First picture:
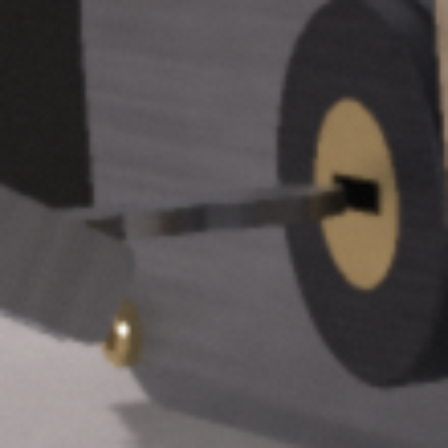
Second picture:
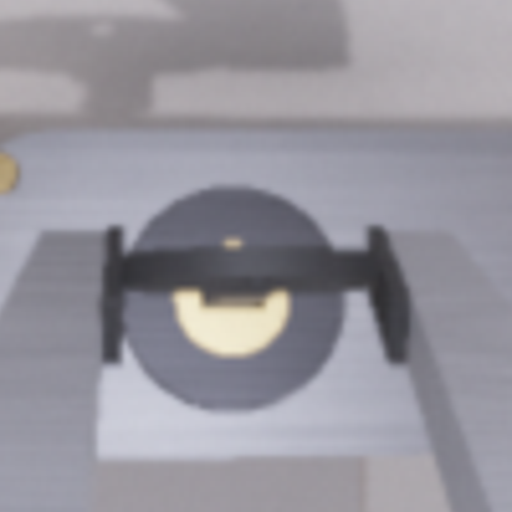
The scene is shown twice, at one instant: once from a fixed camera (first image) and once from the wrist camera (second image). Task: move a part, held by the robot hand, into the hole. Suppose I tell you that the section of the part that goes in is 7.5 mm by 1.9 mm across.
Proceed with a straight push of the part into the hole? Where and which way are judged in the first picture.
Yes. It's lined up and straight, so guide it straight in.
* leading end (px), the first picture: x=339, y=199
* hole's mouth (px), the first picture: x=356, y=194
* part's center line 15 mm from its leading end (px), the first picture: x=146, y=220
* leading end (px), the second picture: x=233, y=296
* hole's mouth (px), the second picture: x=232, y=298
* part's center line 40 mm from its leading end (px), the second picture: x=254, y=268
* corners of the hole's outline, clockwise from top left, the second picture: x=199, y=288, x=265, y=288, x=265, y=308, x=199, y=309
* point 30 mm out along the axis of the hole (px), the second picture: x=247, y=279
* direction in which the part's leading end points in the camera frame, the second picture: [0.00, 0.16, 0.99]
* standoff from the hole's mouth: 1 mm
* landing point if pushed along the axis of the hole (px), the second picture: x=232, y=297
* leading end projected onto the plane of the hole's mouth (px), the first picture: x=356, y=197
